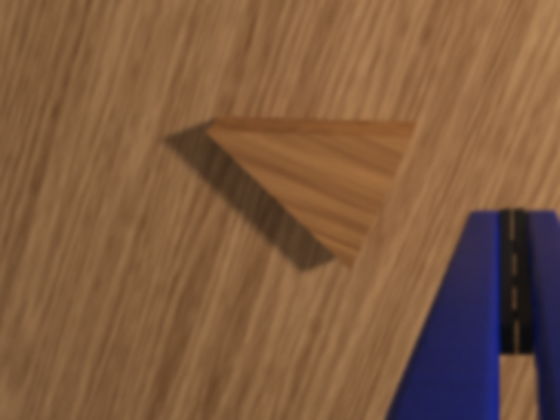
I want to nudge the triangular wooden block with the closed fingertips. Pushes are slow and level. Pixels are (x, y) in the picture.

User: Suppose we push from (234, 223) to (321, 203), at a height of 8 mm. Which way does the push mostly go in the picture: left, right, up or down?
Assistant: right

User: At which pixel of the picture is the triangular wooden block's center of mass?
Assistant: (327, 172)

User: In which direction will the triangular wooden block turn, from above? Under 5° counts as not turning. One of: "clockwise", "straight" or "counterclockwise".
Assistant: counterclockwise
